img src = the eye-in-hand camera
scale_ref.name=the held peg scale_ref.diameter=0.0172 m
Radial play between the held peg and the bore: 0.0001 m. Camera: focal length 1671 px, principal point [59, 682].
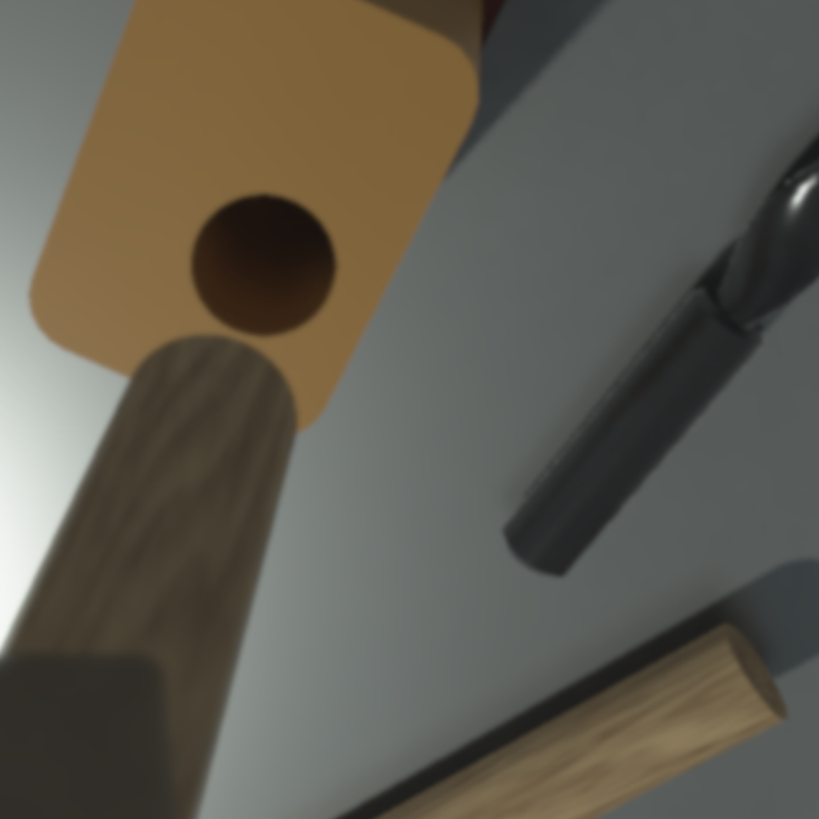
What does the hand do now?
It's lined up and straight, so slide it straight in.
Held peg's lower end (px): [208, 418]
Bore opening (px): [262, 266]
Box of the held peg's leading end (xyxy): [122, 334, 297, 497]
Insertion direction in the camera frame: [0.22, -0.53, 0.82]
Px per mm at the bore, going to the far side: 8.2
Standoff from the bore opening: 45.0 mm
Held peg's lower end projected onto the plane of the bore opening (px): [263, 267]
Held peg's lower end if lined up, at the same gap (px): [208, 417]
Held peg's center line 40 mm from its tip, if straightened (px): [135, 624]
